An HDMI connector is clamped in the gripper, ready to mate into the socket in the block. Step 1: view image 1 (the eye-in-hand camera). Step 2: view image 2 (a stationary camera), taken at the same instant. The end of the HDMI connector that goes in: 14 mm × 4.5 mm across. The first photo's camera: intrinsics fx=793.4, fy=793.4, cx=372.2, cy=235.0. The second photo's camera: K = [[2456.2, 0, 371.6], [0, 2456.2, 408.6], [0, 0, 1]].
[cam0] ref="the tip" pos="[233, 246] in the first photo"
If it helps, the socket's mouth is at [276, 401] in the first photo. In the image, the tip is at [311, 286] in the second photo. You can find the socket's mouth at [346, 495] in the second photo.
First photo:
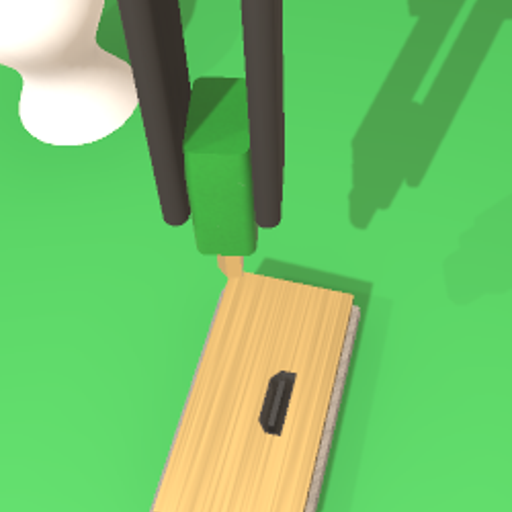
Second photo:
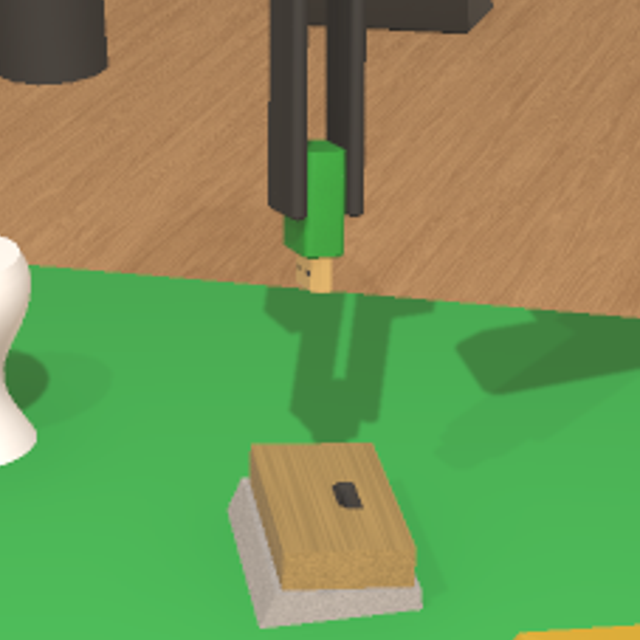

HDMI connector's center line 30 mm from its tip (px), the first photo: [222, 136]
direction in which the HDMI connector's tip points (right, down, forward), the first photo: [-0.09, 0.59, 0.80]
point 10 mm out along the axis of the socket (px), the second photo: [348, 459]
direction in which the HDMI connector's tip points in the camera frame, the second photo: [-0.03, 0.96, 0.29]
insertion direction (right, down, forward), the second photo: [-0.06, 0.91, 0.40]
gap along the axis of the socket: 51 mm
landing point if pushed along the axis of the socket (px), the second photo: [301, 475]
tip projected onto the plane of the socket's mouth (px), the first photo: [251, 346]

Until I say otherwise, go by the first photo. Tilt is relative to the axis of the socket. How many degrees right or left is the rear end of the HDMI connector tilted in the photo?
2.7° right.

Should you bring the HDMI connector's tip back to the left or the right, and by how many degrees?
The right, 2.7°

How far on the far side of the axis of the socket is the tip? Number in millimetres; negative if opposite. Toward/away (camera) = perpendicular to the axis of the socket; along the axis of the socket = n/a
15

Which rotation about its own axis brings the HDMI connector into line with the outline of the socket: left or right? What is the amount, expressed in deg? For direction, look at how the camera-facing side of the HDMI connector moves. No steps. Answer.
left, 12.1 degrees

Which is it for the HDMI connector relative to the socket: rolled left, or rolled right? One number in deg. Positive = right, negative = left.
12.1

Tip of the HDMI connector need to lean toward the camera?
No

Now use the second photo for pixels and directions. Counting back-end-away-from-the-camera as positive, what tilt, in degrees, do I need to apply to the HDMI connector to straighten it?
-7.1 degrees

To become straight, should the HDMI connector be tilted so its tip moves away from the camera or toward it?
It should be tilted so its tip moves away from the camera.
